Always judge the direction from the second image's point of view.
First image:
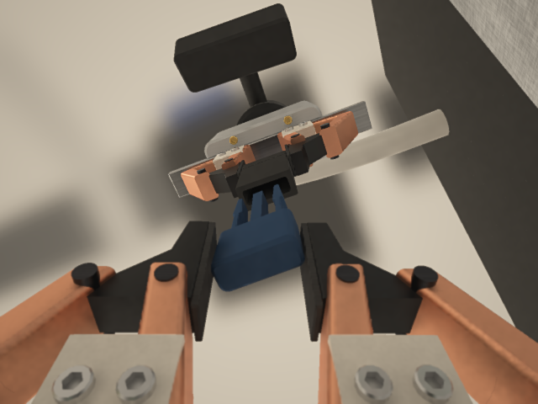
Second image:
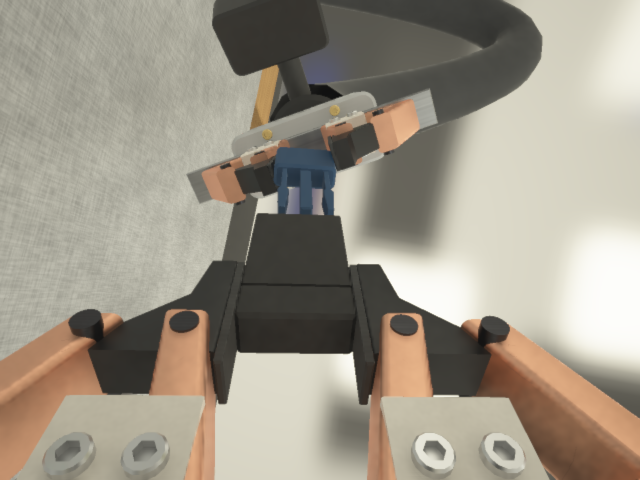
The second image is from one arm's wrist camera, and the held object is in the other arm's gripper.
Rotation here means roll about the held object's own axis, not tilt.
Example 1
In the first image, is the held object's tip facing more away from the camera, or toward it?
Away
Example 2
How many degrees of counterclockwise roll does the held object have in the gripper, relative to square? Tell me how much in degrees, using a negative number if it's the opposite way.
-23.7
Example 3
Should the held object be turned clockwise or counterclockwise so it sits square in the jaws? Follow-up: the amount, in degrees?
23.7 deg counterclockwise
